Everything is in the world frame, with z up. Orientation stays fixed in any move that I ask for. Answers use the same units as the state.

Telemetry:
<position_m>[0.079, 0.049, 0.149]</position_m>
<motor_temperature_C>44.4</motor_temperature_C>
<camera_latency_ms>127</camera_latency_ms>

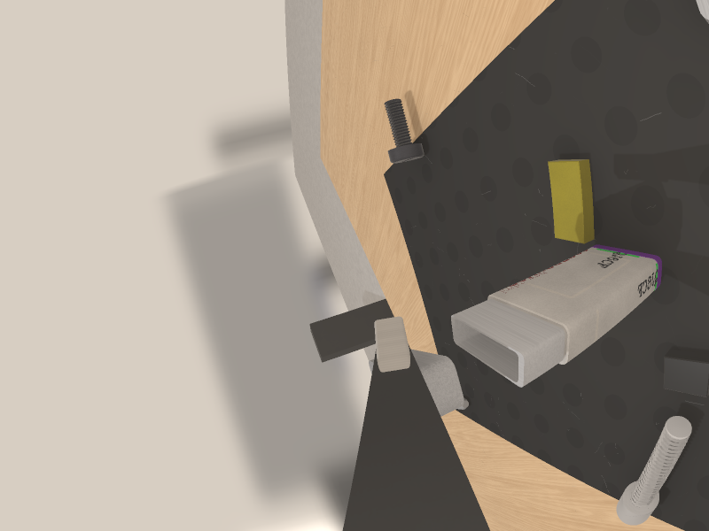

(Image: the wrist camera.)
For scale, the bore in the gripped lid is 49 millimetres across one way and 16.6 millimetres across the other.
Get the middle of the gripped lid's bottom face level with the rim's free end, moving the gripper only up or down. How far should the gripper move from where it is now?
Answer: [0.000, 0.000, -0.019]
